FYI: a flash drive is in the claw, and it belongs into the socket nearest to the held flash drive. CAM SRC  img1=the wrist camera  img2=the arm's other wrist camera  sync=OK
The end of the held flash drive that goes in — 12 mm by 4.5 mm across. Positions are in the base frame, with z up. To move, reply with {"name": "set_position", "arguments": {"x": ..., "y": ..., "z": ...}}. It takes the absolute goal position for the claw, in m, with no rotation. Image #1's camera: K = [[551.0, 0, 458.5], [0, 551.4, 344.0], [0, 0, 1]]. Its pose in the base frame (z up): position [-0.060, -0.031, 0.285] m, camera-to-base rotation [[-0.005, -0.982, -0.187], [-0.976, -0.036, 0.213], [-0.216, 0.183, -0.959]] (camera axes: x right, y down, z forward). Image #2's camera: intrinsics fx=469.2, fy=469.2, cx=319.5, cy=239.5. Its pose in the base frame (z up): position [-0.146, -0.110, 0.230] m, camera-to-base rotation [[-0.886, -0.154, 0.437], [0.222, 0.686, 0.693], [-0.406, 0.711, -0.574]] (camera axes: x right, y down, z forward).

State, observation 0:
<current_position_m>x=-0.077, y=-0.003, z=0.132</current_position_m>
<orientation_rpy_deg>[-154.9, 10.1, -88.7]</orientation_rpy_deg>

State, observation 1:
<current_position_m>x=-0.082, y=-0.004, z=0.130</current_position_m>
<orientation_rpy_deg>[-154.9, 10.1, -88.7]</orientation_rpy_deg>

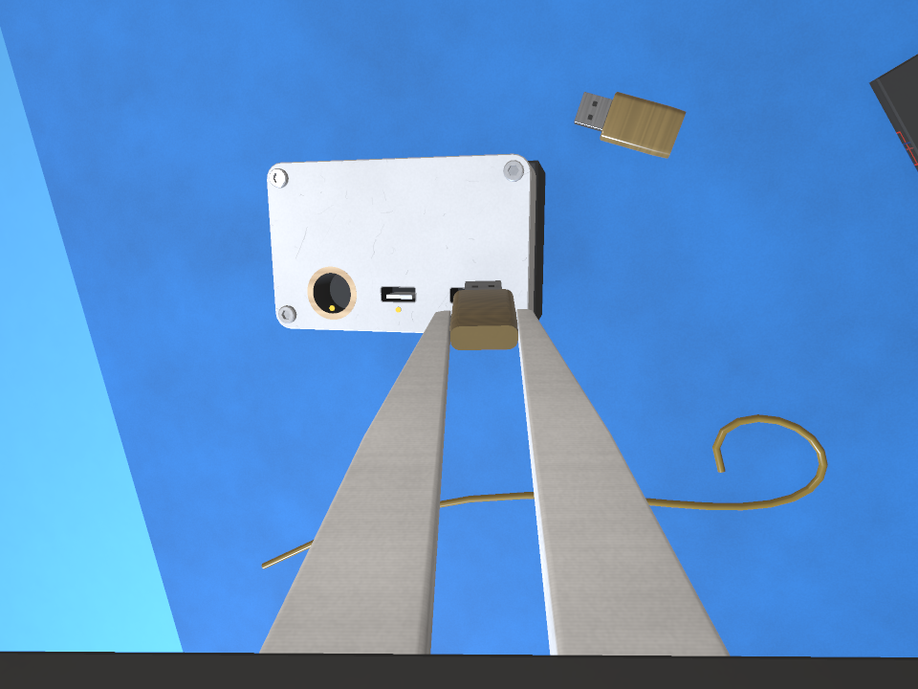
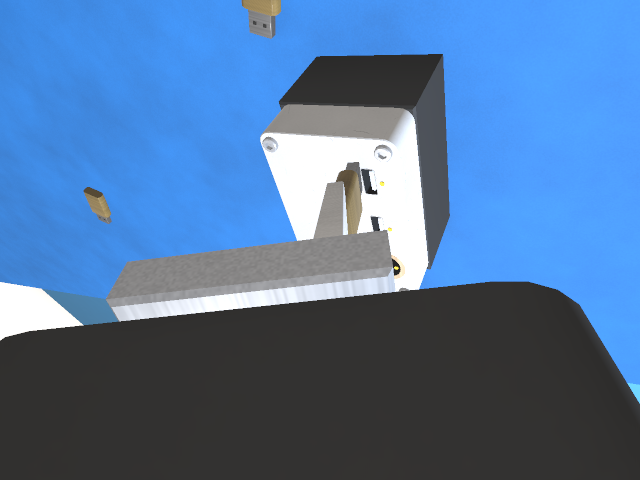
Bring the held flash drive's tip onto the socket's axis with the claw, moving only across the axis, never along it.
{"name": "set_position", "arguments": {"x": -0.085, "y": 0.002, "z": 0.130}}

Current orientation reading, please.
[-154.9, 10.1, -88.7]

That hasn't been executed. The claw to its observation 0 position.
{"name": "set_position", "arguments": {"x": -0.077, "y": -0.003, "z": 0.132}}
